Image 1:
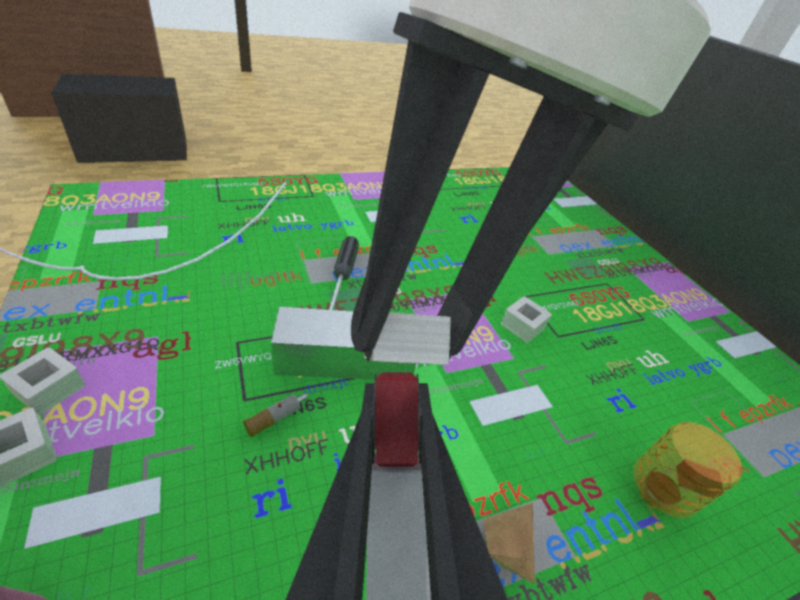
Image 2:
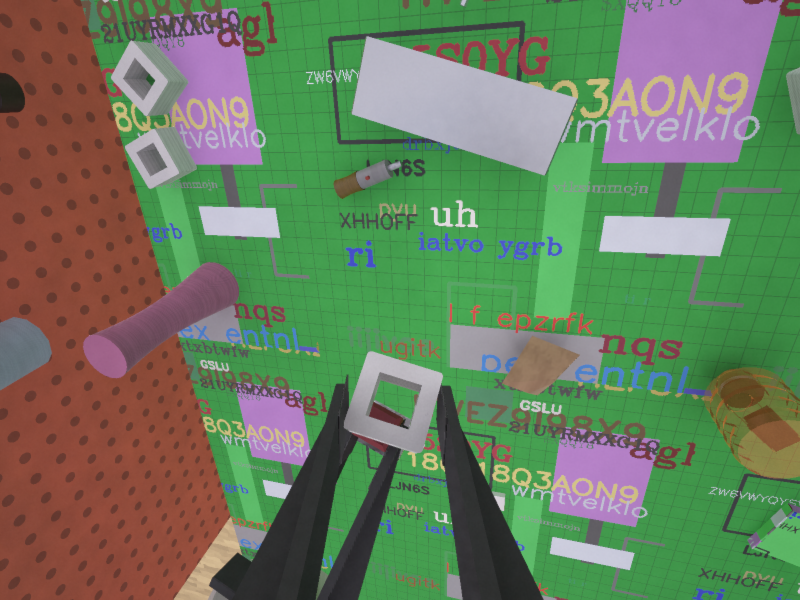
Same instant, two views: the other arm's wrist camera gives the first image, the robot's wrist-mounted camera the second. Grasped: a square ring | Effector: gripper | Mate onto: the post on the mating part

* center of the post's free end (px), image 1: (396, 373)
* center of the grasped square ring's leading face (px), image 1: (403, 361)
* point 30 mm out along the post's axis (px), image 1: (396, 303)
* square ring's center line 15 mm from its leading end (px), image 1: (405, 328)
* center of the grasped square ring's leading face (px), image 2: (393, 405)
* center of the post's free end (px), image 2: (376, 425)
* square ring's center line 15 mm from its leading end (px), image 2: (393, 401)
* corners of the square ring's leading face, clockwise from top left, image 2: (370, 360), (438, 381), (418, 454), (346, 430)
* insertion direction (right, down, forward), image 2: [0.05, 0.34, 0.94]
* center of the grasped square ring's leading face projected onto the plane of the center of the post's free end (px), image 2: (394, 406)
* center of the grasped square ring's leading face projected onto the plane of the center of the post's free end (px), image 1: (403, 371)
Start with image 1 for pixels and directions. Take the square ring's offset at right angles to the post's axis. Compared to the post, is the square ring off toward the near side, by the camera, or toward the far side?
Toward the far side, 11 mm.
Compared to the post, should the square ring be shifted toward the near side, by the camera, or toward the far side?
Toward the near side, 11 mm.
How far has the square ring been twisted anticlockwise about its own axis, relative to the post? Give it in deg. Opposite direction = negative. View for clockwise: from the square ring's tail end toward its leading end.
11
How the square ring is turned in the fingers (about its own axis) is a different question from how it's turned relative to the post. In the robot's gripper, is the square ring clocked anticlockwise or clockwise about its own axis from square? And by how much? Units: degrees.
16° clockwise
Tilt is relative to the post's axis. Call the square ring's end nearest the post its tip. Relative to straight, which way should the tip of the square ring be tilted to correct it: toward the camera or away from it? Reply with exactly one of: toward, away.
away
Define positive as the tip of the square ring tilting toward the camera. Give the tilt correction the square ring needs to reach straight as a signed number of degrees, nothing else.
-2
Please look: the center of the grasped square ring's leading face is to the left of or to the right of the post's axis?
right
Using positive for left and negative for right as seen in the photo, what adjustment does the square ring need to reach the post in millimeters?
+3 mm
